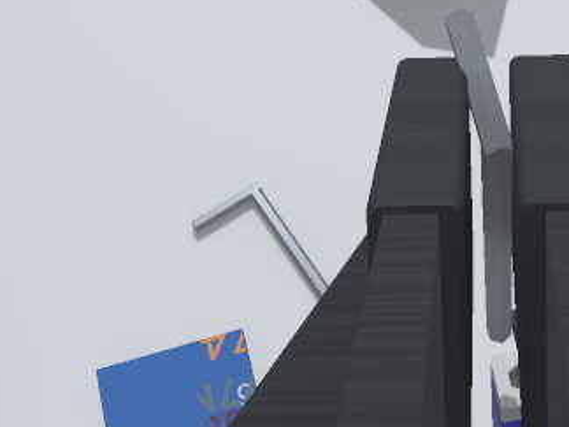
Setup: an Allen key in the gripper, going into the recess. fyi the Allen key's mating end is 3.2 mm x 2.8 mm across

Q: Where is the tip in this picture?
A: (499, 332)

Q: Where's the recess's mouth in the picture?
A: (521, 377)

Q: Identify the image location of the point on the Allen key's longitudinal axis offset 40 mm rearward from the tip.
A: (496, 167)

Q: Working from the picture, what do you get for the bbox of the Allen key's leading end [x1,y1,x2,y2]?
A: [487, 320, 511, 343]

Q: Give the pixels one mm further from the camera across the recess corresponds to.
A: 7.4

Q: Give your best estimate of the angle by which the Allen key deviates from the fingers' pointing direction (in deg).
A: 51 deg

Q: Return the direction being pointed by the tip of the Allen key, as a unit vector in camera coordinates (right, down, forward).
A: [0.03, 0.56, 0.83]

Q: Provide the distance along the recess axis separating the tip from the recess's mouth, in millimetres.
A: 7.9 mm

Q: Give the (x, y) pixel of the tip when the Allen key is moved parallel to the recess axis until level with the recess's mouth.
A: (499, 357)

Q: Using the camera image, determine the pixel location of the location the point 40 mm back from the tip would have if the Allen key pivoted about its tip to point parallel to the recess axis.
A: (496, 167)

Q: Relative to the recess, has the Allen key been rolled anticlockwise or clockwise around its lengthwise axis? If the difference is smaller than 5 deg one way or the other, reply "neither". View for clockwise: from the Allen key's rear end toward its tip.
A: neither

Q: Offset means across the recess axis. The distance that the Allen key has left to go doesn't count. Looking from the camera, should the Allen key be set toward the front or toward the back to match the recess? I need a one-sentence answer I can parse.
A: It should be set toward the front.

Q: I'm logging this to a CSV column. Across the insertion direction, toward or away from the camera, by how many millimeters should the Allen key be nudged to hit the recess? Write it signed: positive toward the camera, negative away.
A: 2.7

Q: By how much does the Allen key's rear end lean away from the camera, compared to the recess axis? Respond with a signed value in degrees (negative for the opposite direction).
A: 0

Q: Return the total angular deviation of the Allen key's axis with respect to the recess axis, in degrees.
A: 0 deg
